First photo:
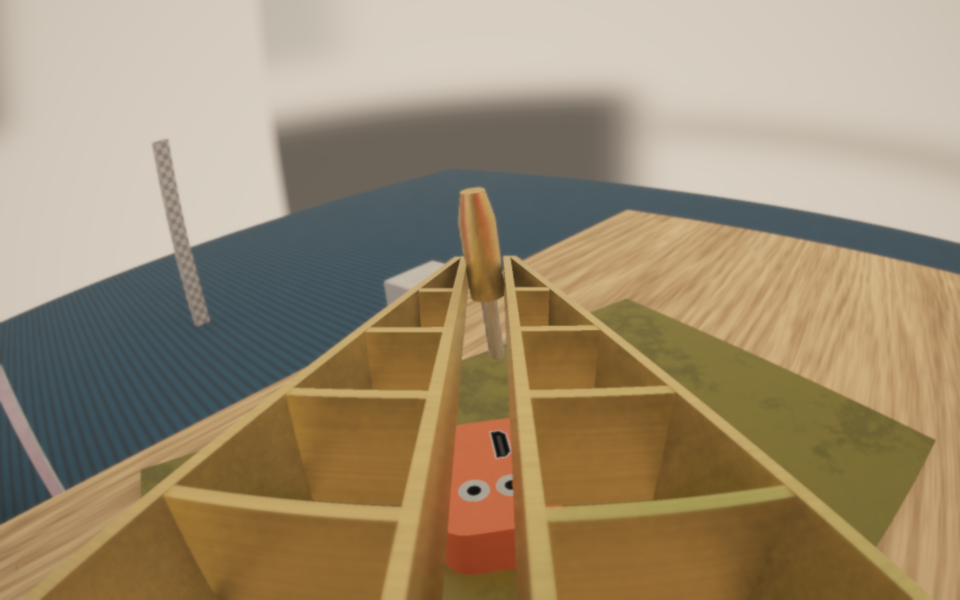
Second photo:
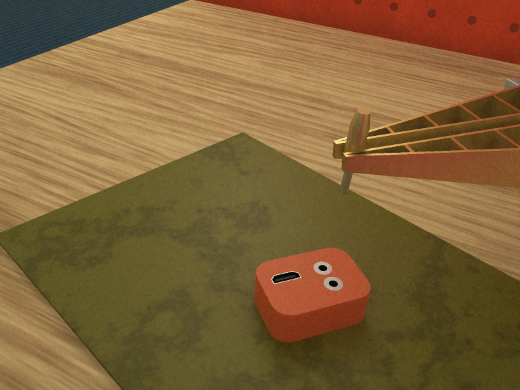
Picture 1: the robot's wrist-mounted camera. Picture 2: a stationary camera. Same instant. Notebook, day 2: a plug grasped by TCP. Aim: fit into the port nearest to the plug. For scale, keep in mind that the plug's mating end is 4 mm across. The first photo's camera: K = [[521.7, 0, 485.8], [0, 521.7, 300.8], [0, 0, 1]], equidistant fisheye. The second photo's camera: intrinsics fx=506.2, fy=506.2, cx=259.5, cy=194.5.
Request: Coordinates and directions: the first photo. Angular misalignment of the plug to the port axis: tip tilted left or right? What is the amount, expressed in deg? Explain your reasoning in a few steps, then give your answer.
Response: Tip at [497, 357]
30 mm back along its center line: [480, 248]
If it were straight, that would be at [489, 246]
The difference has a component of 8.7 px left
At about 4.25 px/mm, that's 8.7 / 4.25 = 2.0 mm
Its upper end leans asin(2.0 / 30) = 4° that way, so its tip points right
So: Right, 4°

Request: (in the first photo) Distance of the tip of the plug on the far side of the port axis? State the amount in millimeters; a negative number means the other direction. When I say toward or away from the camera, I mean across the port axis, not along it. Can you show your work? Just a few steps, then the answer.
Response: The first photo: tip at [497, 357], port at [511, 485]
The second photo: tip at [343, 193], port at [322, 268]
Let g be the gap along the axis, d the offset away from the first photo's camera, and s the offset to the right in the first photo
s ≈ -1.8 mm
In the first photo it looks 33.1 mm out along the axis: 0.72 g + 0.7 d + 0.01 s = 33.1
In the second photo it looks 36.3 mm out along the axis: 0.74 g - 0.29 d + 0.61 s = 36.3
Solving: g = 49.2 mm, d = -3.3 mm
So: -3.3
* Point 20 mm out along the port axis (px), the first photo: [508, 436]
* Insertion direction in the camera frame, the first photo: [0.07, 0.91, 0.40]
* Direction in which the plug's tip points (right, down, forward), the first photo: [0.14, 0.89, 0.43]
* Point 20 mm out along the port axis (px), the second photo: [327, 239]
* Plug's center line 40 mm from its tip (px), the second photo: [361, 119]
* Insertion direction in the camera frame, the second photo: [-0.05, 0.82, 0.57]
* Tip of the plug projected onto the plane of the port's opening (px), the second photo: [330, 269]
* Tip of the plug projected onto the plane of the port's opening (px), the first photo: [506, 492]

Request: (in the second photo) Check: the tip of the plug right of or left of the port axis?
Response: Right

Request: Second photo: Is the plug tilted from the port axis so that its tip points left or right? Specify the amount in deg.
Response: Left, 3°
